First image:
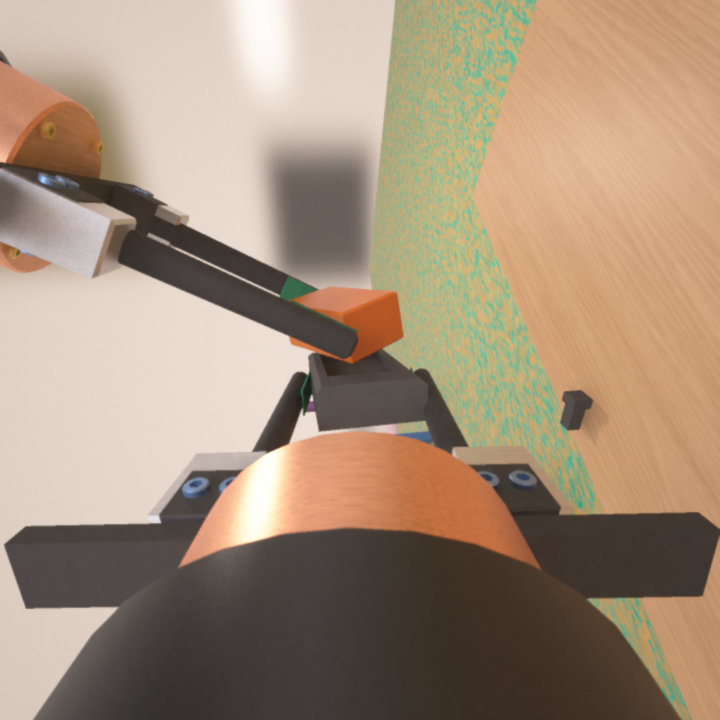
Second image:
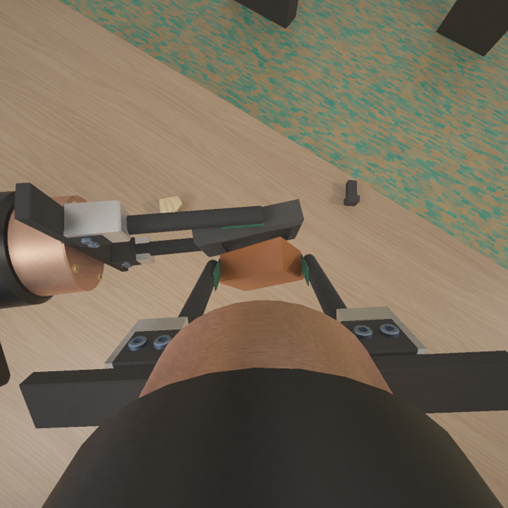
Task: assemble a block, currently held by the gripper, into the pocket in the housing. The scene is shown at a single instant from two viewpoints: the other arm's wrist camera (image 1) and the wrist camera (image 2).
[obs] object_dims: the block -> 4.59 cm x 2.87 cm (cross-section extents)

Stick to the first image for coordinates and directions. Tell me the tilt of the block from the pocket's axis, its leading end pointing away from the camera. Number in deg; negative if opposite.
11
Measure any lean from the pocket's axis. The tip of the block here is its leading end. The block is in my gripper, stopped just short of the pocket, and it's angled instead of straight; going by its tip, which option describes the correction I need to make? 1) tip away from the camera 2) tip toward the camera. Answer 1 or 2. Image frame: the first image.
2
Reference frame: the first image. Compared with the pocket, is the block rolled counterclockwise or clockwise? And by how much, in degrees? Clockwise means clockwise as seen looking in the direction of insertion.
30° counterclockwise
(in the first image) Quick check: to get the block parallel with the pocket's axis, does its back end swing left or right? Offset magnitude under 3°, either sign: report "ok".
right
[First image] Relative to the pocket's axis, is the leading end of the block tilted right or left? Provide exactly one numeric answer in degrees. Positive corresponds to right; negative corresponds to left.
9
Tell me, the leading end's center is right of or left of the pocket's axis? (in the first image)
left
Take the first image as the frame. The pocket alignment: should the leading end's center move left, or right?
right
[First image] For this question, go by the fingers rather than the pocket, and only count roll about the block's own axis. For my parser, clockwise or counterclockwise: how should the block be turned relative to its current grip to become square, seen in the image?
clockwise
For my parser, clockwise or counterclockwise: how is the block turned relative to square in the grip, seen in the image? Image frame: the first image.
counterclockwise
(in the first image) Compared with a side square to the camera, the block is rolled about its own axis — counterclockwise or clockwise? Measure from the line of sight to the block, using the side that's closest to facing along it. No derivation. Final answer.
counterclockwise
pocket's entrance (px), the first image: [355, 361]
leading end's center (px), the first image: [344, 342]
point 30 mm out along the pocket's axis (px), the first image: [352, 293]
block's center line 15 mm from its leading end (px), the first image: [337, 310]
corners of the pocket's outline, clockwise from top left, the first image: [319, 353], [376, 349], [401, 370], [327, 376]
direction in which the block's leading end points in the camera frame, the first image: [0.18, 0.90, 0.39]
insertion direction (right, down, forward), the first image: [0.04, 0.98, 0.21]
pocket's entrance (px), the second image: [257, 241]
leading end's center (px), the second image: [260, 251]
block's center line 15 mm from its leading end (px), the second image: [261, 273]
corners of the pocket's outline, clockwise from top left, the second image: [220, 243], [292, 227], [288, 239], [226, 252]
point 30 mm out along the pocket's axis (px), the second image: [266, 283]
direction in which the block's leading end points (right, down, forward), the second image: [-0.04, -0.93, 0.37]
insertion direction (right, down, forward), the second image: [-0.21, -0.96, 0.20]
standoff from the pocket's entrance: 8.8 mm
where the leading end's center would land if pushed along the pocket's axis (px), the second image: [257, 239]
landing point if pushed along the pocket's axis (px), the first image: [345, 361]
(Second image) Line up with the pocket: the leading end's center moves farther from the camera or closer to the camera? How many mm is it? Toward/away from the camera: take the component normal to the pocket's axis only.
4.4 mm farther
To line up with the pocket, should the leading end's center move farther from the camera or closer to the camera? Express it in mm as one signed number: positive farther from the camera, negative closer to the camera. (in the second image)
4.4
